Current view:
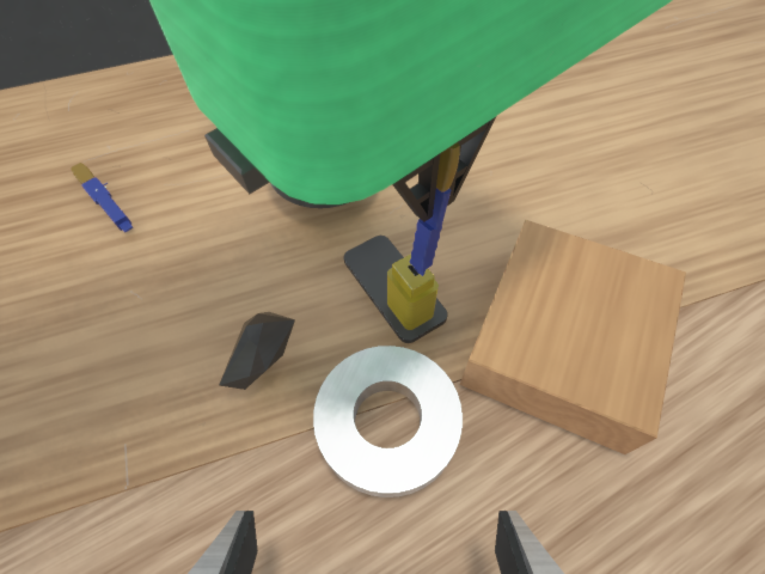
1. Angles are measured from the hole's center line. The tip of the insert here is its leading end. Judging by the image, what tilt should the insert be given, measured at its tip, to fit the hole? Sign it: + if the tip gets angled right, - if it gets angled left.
4°
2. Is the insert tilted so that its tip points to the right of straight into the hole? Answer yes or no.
no
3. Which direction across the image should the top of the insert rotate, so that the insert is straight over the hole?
Left
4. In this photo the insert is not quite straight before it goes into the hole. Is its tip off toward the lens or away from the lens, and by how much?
Toward the lens, 3°
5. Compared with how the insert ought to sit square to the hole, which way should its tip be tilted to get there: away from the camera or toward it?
Away from the camera
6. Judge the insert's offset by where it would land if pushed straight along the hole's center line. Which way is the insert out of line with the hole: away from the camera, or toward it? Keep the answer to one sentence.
It is out of line toward the camera.
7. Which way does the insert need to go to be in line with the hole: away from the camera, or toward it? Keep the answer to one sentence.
It needs to go away from the camera.
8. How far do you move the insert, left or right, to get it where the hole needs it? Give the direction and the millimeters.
2.3 mm left
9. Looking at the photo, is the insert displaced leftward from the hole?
No
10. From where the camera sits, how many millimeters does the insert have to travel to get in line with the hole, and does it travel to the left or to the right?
2.3 mm, to the left
